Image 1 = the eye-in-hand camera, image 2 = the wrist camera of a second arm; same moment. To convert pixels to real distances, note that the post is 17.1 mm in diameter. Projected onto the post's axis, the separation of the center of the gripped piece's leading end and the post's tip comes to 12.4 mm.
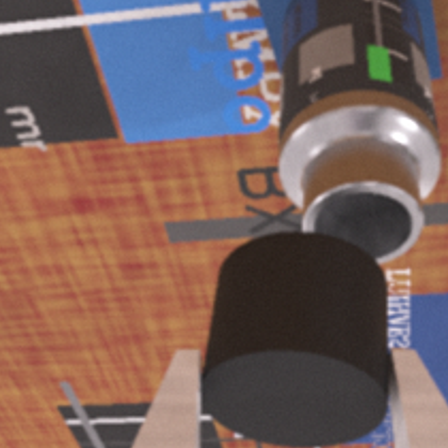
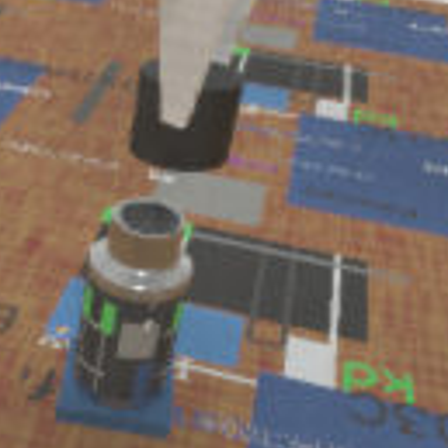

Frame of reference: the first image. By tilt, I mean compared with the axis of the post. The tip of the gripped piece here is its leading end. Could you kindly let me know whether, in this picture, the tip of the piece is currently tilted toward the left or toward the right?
The tip is tilted toward the right.
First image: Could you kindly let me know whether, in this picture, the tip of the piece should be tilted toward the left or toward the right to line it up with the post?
The tip should be tilted toward the left.
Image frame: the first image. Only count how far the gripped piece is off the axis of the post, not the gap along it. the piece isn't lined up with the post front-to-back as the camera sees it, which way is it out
forward, toward the camera
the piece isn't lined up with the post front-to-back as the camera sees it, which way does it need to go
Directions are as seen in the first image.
back, away from the camera
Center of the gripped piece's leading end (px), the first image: (302, 286)
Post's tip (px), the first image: (362, 227)
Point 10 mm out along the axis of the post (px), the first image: (366, 281)
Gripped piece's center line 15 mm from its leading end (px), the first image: (294, 384)
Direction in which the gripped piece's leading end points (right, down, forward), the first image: [0.11, -0.78, 0.62]
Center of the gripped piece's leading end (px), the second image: (177, 152)
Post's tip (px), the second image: (149, 216)
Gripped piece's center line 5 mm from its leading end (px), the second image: (181, 131)
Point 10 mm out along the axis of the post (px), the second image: (157, 176)
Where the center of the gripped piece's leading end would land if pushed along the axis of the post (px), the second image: (167, 201)
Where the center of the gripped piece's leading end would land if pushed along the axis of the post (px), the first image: (302, 218)
